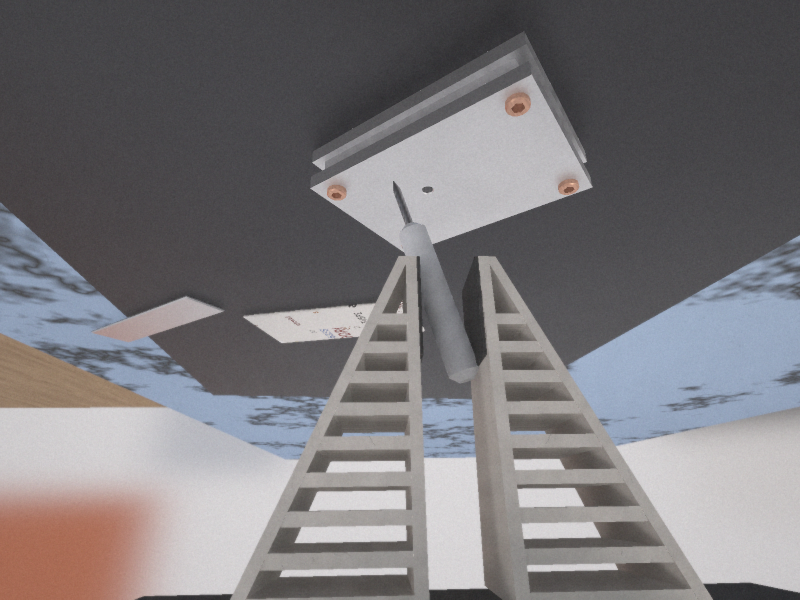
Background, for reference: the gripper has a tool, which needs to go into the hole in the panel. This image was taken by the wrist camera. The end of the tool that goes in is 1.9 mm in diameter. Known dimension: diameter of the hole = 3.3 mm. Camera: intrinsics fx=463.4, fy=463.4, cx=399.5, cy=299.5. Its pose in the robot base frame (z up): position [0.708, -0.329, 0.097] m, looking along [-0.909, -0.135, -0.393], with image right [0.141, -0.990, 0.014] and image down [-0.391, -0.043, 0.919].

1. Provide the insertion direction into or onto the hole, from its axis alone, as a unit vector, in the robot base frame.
[0.00, 0.00, -1.00]

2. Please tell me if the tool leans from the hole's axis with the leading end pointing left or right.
Left

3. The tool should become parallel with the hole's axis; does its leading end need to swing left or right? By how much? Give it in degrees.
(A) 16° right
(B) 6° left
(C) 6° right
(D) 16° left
A

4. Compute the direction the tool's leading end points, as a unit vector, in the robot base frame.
[-0.02, 0.29, -0.96]

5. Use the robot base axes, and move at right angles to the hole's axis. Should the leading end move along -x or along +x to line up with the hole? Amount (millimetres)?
18.3 mm -x

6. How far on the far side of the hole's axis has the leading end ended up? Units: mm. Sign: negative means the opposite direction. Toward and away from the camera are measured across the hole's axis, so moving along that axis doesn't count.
-20.3

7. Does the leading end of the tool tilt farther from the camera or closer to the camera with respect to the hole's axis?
Closer

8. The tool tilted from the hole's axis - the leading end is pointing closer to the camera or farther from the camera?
Closer
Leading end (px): (393, 181)
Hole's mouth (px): (427, 190)
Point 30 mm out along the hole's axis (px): (431, 281)
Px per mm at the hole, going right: 3.4
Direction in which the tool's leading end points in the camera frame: [-0.30, -0.89, 0.35]
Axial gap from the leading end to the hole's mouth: 11.8 mm
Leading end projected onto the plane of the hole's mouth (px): (393, 143)
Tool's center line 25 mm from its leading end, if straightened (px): (394, 271)
